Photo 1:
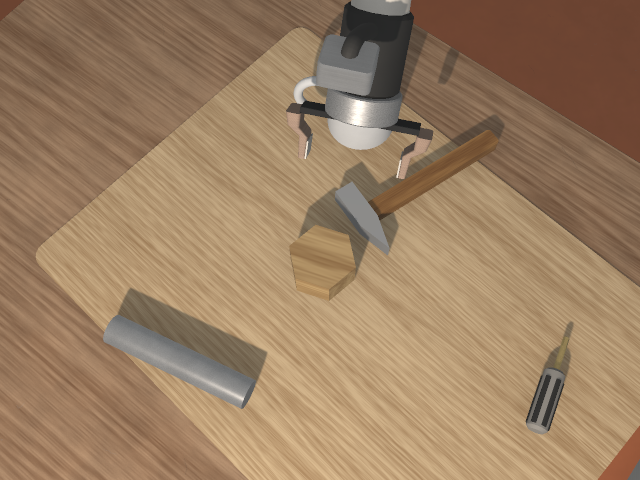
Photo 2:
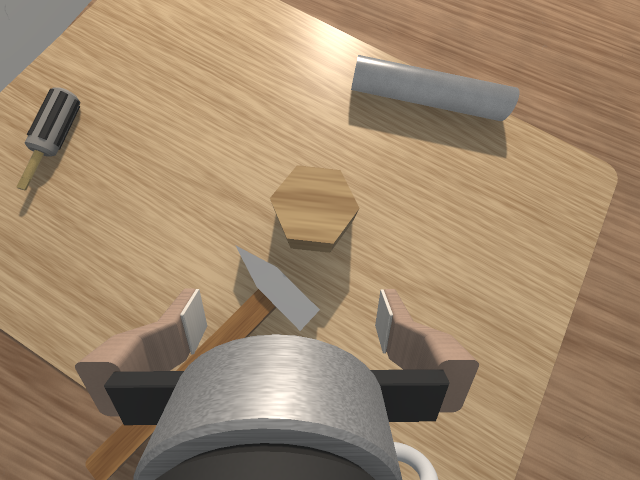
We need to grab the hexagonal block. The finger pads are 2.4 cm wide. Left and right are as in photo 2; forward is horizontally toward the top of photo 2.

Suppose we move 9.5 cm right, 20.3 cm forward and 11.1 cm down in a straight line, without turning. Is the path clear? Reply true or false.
false
